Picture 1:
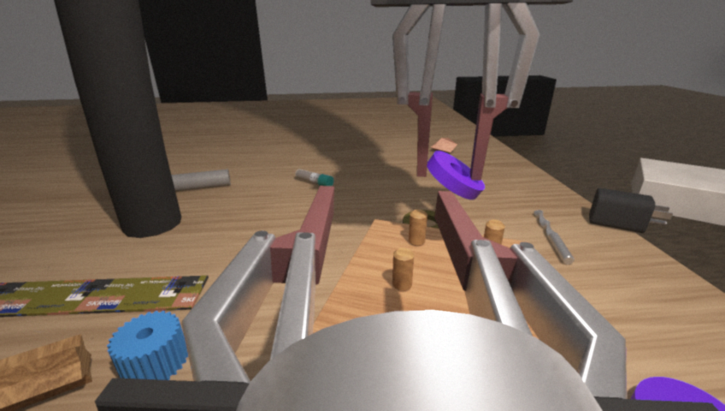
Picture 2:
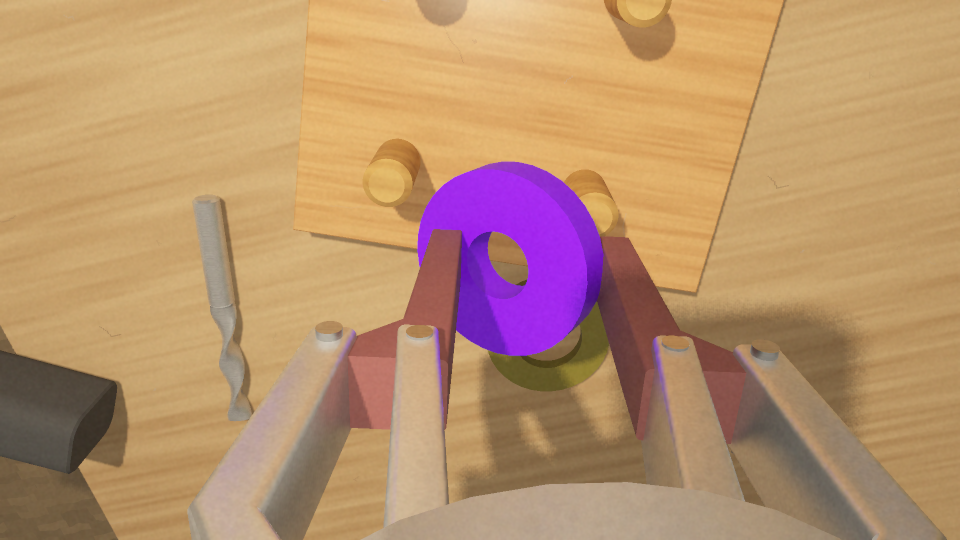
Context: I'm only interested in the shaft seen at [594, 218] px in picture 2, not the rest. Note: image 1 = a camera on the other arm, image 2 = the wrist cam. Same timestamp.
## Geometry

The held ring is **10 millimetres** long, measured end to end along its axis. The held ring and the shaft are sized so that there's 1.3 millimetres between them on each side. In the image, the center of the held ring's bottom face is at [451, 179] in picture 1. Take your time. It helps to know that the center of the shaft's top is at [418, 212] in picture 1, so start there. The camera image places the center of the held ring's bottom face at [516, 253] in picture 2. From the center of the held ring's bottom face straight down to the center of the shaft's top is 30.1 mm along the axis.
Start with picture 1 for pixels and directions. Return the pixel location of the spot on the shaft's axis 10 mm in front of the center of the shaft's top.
[419, 201]
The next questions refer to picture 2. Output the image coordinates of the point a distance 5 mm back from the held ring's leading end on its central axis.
[506, 259]
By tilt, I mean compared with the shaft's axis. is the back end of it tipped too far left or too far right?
left
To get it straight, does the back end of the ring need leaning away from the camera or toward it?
Away from the camera
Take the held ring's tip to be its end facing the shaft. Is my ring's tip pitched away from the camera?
Yes.
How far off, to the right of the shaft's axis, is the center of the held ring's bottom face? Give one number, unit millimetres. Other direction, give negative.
-21.8
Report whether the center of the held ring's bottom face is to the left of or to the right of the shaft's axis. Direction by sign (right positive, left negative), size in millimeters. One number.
-21.8
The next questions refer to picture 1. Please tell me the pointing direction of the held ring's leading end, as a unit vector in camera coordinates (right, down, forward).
[-0.49, 0.73, 0.48]
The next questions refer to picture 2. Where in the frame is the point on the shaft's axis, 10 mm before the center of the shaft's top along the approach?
[599, 230]
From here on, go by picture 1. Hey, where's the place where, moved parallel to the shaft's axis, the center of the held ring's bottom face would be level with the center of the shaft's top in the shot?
[447, 214]
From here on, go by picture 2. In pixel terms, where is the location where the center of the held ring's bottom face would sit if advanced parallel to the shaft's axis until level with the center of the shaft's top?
[513, 214]
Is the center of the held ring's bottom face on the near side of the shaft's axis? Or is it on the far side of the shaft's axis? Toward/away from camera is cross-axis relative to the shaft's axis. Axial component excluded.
near side
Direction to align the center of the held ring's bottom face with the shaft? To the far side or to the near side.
far side
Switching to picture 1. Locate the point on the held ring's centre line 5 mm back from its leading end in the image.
[455, 174]
